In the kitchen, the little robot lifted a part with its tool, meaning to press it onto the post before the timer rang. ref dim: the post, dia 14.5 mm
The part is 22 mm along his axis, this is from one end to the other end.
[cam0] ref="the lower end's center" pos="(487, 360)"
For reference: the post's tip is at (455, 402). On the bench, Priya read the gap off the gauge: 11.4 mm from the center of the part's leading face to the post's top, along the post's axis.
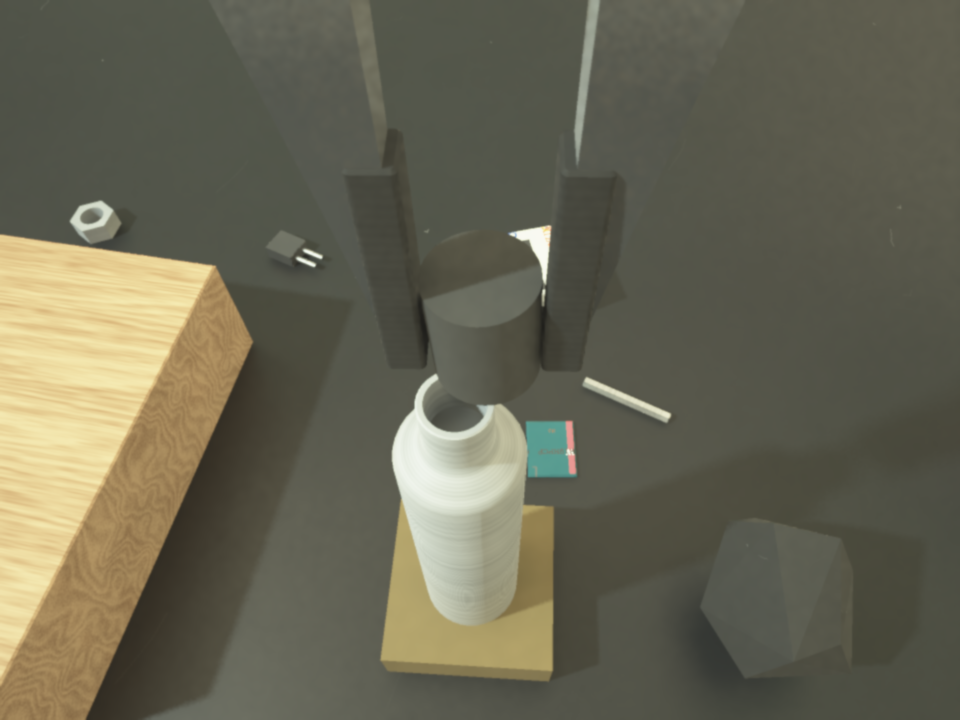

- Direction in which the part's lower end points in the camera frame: [0.06, 0.54, 0.84]
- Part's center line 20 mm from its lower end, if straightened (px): (486, 284)
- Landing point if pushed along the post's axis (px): (488, 394)

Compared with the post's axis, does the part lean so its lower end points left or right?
Right

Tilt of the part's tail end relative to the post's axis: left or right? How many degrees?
Left, 2 deg

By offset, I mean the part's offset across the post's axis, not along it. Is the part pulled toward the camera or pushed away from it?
pushed

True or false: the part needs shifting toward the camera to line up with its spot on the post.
True

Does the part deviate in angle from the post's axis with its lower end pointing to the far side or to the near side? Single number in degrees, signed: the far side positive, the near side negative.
0
